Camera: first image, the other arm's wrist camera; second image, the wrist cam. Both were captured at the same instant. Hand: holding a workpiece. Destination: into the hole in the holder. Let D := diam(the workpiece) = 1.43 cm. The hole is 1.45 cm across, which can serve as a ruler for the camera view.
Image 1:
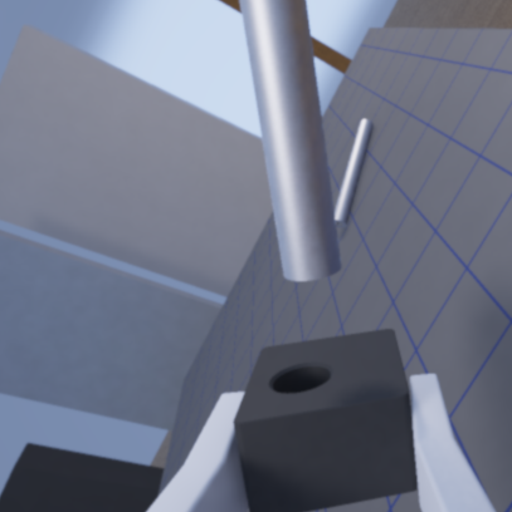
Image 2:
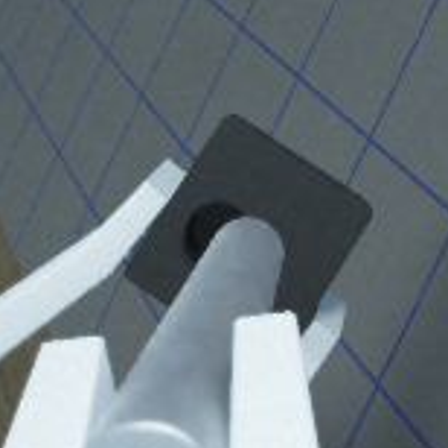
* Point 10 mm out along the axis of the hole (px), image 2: (215, 244)
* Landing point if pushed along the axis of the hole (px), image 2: (251, 240)
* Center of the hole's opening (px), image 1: (301, 377)
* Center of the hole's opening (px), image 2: (218, 239)
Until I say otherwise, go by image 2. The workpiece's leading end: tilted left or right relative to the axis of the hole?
Right
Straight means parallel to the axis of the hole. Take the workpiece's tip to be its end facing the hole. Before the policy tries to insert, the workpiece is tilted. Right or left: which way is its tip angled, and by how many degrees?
Right, 2 degrees
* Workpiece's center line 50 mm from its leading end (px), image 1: (282, 63)
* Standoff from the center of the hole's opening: 26 mm
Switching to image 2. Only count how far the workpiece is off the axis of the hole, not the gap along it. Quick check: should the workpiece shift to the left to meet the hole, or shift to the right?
It should shift to the left.
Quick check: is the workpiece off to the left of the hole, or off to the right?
It's off to the right.
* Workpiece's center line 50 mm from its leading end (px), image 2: (222, 313)
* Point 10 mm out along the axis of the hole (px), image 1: (296, 339)
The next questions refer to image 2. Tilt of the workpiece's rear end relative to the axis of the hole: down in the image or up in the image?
Down
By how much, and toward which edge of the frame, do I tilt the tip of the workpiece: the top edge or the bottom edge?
3° toward the bottom edge
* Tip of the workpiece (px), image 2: (246, 254)
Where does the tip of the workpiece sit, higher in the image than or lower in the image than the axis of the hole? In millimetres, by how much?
0 mm
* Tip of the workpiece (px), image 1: (313, 270)
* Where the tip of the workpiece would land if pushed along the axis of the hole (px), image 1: (326, 366)
